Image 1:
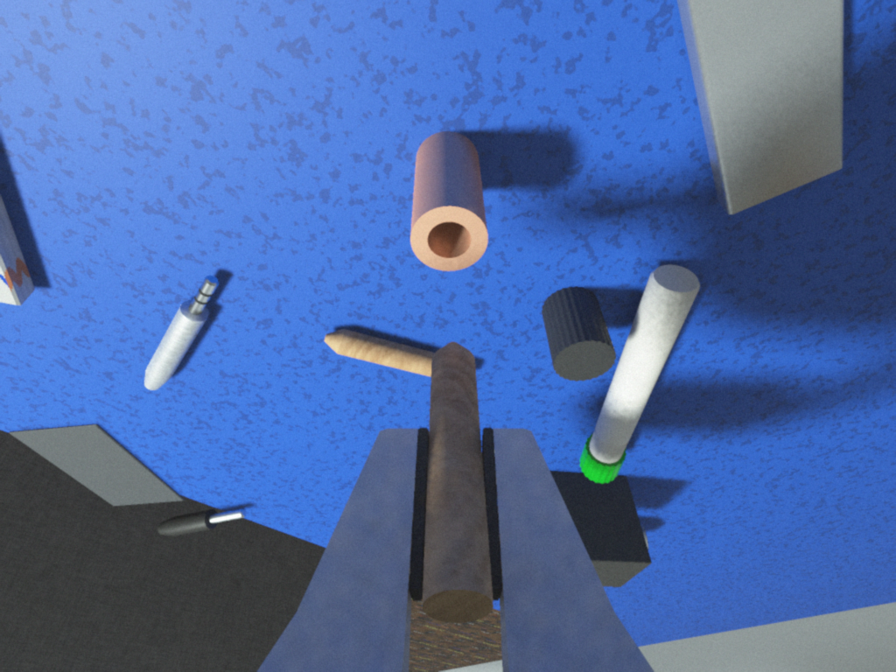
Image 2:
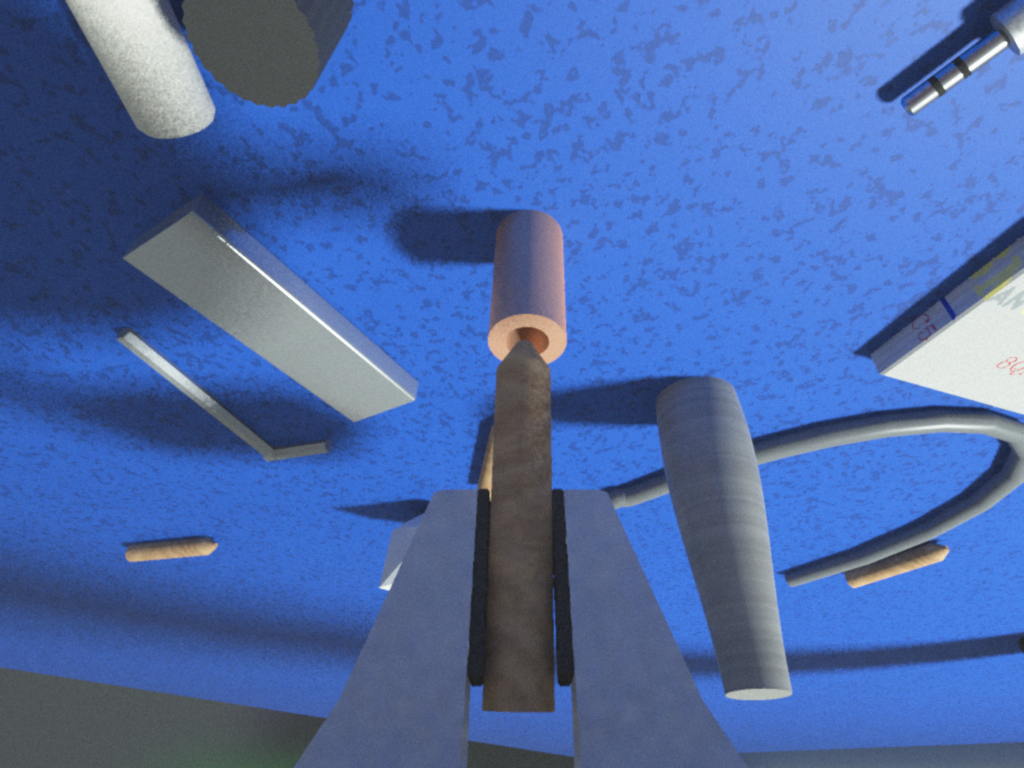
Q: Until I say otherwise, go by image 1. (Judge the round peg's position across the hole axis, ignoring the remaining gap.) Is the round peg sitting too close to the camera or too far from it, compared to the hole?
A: Too far
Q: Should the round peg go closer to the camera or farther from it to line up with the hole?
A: Closer
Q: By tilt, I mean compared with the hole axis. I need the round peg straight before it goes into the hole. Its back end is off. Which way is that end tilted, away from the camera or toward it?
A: Toward the camera.
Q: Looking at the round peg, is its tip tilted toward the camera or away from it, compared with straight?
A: away
